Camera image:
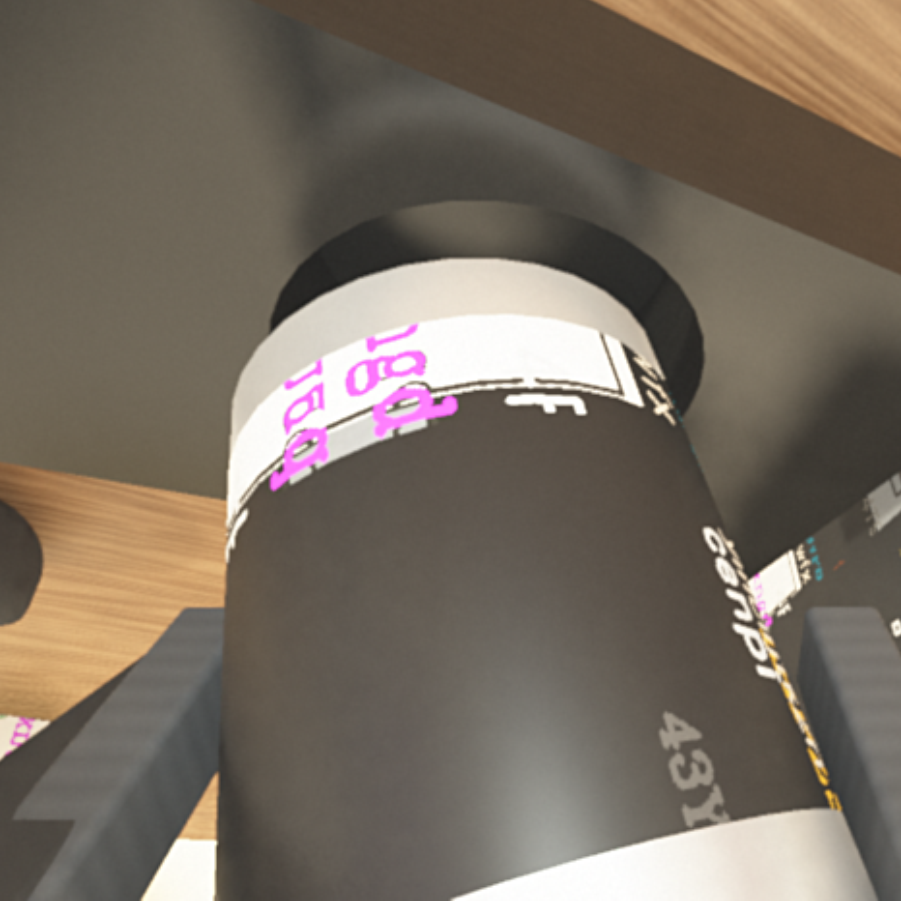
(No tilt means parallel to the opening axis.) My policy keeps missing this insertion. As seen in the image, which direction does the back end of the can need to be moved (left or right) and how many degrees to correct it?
Left, 11 degrees
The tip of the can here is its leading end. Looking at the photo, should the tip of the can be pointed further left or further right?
It should be pointed further right.
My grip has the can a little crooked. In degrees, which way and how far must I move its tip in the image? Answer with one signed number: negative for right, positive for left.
-11°
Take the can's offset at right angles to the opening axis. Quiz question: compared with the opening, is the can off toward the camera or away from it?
Toward it
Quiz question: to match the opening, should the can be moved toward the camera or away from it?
Away from it
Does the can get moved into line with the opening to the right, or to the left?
right
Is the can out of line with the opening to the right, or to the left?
left
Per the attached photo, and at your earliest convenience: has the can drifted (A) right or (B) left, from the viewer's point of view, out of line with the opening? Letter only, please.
B
